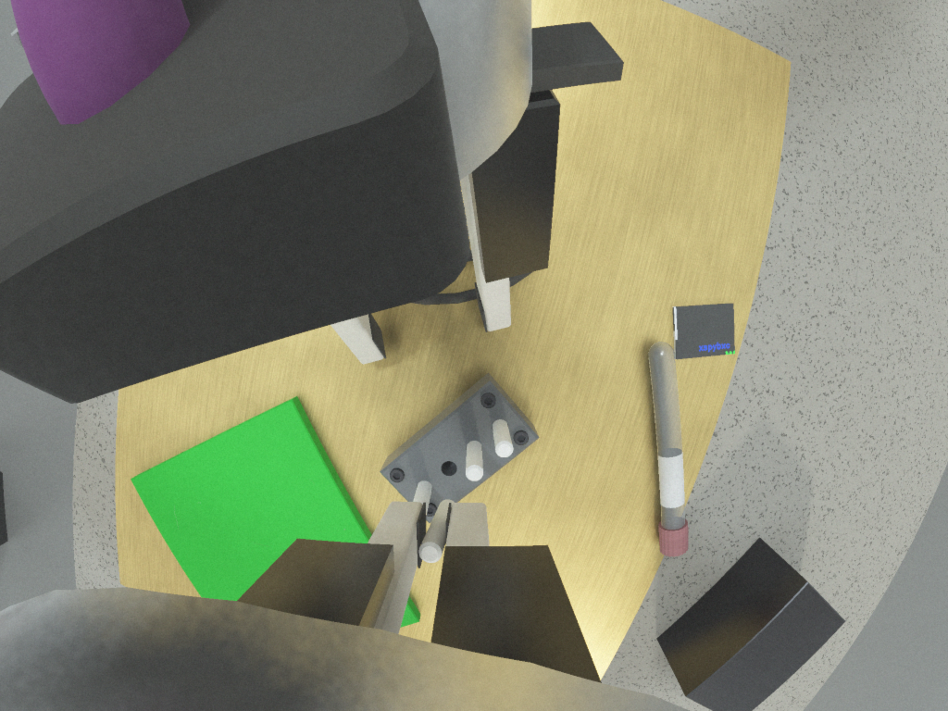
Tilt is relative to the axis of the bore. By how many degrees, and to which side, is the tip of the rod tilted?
5° to the right

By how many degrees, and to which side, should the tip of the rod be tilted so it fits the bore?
5° to the left

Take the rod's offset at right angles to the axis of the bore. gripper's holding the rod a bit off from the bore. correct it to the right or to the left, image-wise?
to the left

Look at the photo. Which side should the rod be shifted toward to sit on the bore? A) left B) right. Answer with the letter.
A

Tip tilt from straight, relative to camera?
6° away from the camera.

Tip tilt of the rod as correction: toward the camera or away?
As correction, the tip should be tilted 6° toward the camera.
